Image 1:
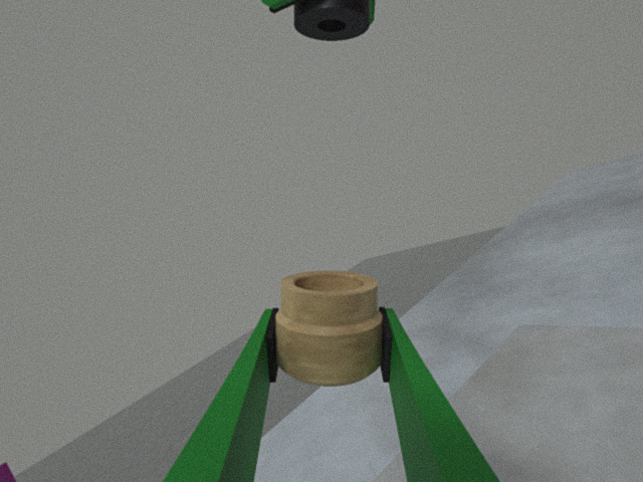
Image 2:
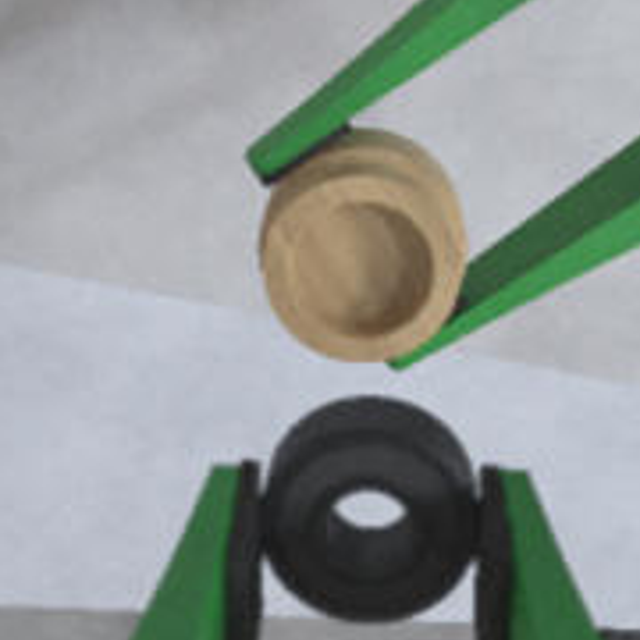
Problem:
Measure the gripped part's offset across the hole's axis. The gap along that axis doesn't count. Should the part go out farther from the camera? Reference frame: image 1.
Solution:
Yes

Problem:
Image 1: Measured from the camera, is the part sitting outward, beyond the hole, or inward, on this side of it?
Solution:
Inward

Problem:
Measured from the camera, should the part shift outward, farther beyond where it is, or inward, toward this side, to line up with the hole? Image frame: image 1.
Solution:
Outward
